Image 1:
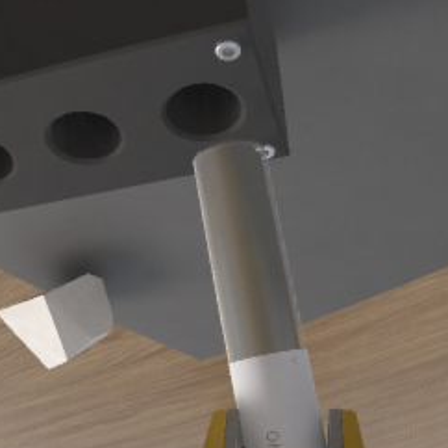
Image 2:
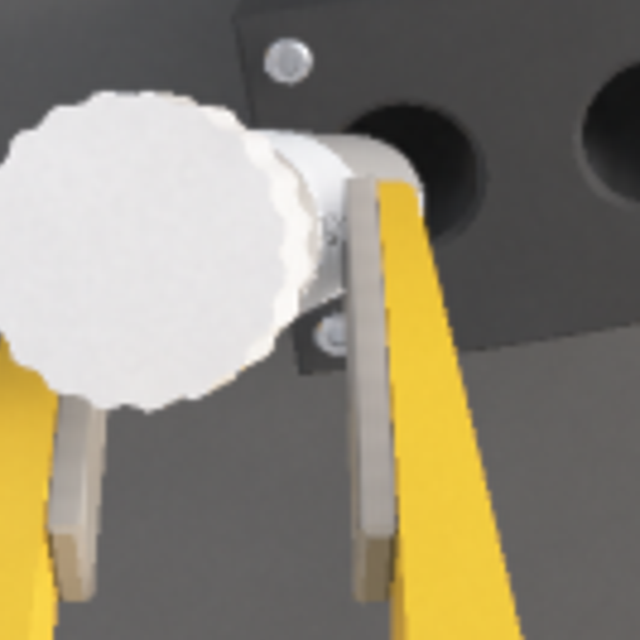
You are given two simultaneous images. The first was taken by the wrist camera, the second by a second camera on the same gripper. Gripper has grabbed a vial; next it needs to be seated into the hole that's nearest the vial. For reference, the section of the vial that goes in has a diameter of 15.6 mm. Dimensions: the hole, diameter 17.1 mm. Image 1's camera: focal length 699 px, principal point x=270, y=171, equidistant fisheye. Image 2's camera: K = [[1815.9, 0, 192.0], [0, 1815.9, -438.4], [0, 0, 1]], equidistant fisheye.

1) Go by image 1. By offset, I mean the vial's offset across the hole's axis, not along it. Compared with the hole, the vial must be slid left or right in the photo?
Left

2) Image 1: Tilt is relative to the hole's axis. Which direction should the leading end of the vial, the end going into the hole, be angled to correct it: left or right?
right

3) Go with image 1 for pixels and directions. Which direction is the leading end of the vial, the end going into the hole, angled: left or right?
left

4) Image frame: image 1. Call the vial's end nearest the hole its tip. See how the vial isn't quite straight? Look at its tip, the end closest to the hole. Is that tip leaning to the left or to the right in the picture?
Left

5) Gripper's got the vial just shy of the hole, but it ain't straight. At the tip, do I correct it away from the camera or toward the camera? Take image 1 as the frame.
Away

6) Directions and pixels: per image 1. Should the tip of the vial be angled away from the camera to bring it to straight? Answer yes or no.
yes
